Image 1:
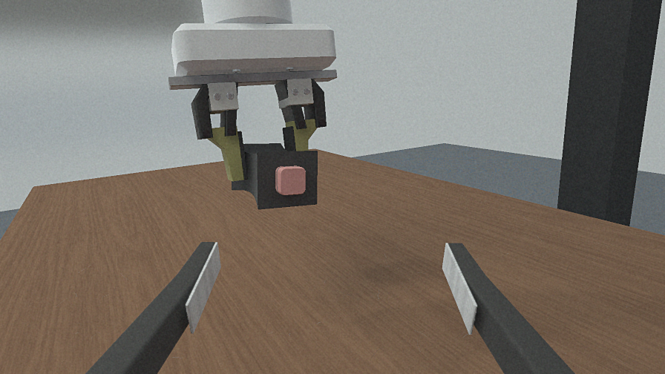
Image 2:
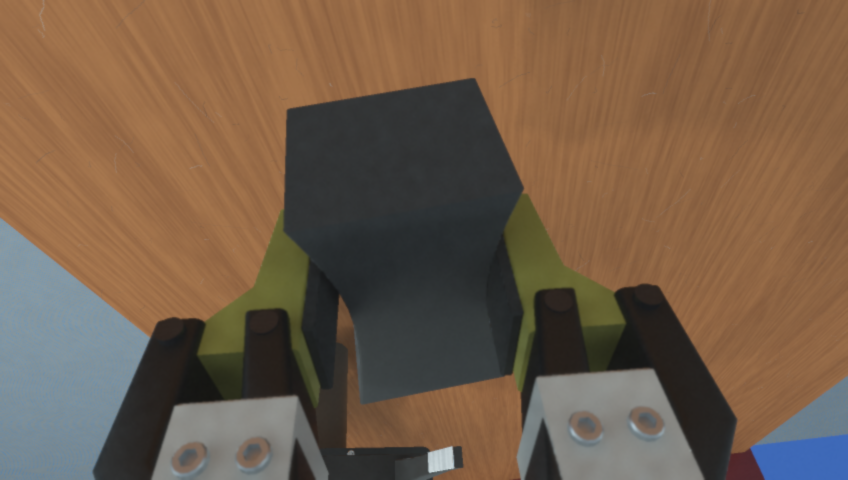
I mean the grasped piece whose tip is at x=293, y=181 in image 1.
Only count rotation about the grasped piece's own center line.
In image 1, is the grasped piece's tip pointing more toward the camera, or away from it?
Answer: Toward

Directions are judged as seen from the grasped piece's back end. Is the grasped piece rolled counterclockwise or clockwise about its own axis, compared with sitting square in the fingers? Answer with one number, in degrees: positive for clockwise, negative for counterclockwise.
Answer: -5
